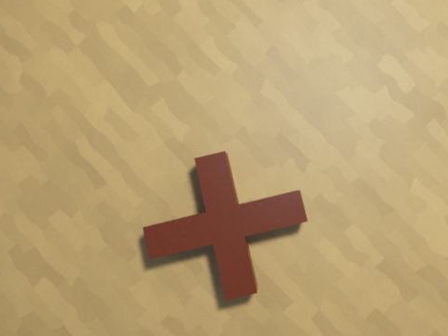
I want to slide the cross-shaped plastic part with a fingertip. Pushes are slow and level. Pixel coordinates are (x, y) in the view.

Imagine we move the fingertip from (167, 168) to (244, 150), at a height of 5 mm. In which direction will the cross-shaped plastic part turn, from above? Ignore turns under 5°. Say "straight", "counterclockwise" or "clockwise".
clockwise
